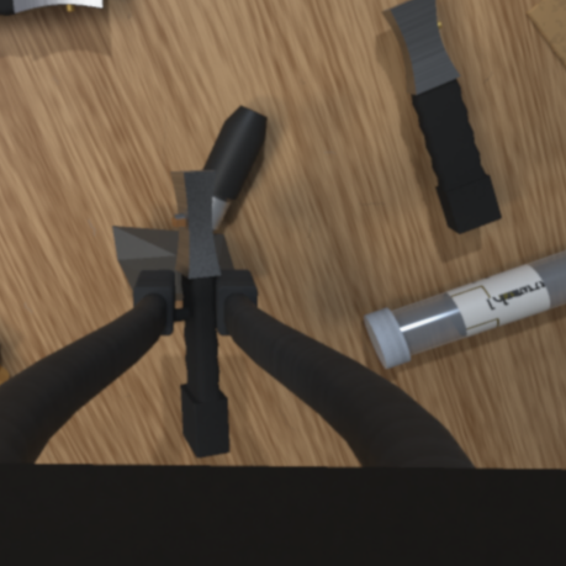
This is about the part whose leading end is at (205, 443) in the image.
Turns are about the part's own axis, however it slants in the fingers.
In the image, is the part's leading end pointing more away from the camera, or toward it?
Away
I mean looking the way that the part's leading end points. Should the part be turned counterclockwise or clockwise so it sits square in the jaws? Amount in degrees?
Clockwise, 16 deg
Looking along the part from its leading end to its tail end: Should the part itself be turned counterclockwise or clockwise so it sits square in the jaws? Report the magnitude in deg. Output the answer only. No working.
Counterclockwise, 16 deg
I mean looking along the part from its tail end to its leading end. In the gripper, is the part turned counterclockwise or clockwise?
Counterclockwise
